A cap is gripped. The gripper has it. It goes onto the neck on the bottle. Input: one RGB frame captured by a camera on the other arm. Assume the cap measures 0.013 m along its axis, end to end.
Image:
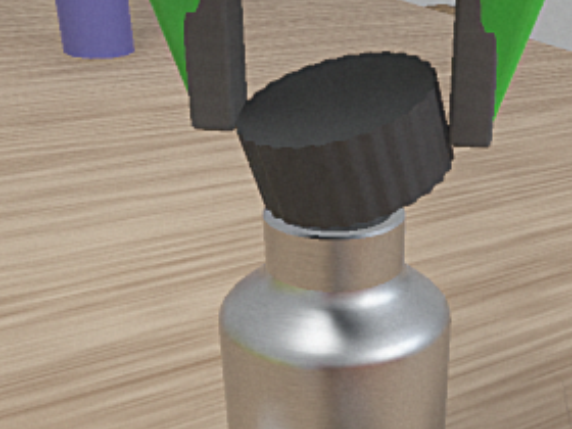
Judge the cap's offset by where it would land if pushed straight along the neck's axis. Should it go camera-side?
No.
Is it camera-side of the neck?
Yes.
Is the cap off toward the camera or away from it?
toward
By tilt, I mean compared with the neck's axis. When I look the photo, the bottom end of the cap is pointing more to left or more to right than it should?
right
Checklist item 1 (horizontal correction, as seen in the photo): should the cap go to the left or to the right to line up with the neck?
Left
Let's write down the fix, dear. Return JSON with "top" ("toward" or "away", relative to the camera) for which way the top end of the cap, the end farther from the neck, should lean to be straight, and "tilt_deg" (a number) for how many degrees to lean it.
{"top": "away", "tilt_deg": 9}
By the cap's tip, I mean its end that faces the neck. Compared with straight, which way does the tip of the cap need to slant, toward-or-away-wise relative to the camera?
Toward the camera
